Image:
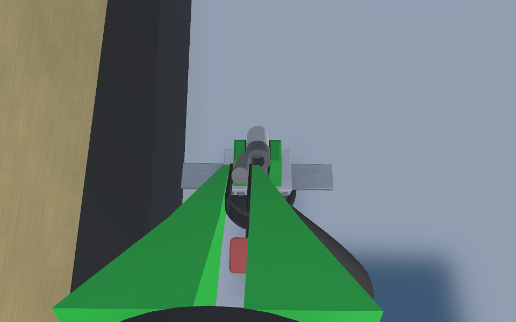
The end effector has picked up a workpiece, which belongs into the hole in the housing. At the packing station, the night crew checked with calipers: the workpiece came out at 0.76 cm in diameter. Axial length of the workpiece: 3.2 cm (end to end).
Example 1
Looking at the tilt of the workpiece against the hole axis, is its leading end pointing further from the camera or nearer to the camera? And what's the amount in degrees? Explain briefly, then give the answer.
If it were straight, the workpiece would be seen about 24° from end-on
It's seen about 13° from end-on
Its tail end leans 24 - 13 = 11° nearer to the camera, so its leading end points further from the camera
So: further, 11°
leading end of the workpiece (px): (243, 160)
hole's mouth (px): (257, 161)
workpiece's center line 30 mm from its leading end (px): (240, 174)
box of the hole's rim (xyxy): [250, 154, 264, 167]
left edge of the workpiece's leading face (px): (236, 159)
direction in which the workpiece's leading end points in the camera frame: [0.00, -0.22, 0.98]
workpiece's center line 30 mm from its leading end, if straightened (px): (240, 187)
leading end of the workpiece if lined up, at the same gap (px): (257, 161)
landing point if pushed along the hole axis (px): (243, 159)
